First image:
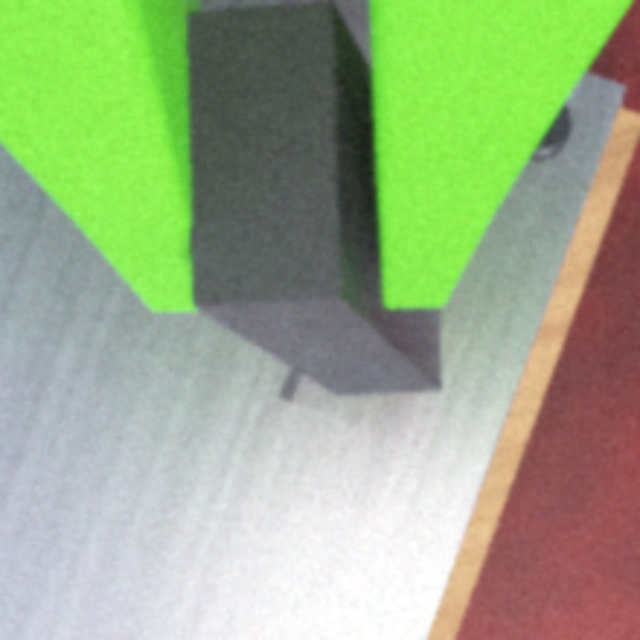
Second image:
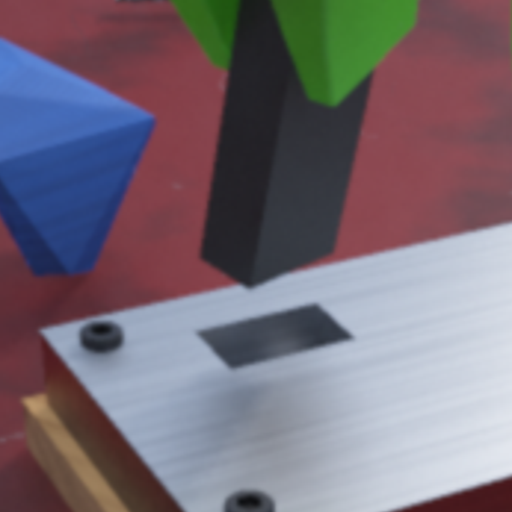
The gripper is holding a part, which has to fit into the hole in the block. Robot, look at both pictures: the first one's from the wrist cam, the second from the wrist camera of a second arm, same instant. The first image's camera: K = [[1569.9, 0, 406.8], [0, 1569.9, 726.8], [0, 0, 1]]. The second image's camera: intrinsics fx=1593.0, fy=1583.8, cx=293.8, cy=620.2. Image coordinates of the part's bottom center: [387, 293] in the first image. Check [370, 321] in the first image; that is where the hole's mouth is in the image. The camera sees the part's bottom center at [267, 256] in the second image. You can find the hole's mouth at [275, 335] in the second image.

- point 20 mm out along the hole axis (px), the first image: [358, 250]
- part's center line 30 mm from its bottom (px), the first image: [293, 190]
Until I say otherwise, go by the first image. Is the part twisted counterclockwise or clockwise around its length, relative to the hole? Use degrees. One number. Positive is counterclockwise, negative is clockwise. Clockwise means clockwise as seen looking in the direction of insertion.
21.0
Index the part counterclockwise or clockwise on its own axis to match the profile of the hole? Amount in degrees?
clockwise, 21.0°
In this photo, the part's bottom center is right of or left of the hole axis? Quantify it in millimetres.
right, 2 mm
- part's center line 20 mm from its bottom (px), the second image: [298, 93]
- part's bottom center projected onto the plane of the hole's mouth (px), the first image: [390, 323]
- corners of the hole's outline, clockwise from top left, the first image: [349, 203], [462, 244], [391, 438], [278, 397]
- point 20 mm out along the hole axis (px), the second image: [278, 175]
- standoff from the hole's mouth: 10 mm
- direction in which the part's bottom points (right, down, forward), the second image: [-0.18, 0.72, 0.67]
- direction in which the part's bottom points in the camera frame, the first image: [0.16, -0.08, 0.98]
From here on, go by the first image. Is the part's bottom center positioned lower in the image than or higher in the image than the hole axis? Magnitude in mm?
0 mm
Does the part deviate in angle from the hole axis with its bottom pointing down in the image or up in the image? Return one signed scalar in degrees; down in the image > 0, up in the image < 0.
-3.7
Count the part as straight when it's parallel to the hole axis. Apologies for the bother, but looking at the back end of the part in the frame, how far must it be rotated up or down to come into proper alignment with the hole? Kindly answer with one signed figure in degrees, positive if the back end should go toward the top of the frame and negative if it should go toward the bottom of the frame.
+3.7°
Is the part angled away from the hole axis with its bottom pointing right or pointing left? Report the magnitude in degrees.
right, 8.3°
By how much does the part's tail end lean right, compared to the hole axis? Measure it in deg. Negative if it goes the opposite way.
-8.3
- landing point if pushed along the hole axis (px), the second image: [266, 329]
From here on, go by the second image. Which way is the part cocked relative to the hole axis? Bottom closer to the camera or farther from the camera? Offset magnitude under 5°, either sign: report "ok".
ok
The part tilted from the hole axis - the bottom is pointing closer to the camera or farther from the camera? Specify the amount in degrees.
farther, 2.9°
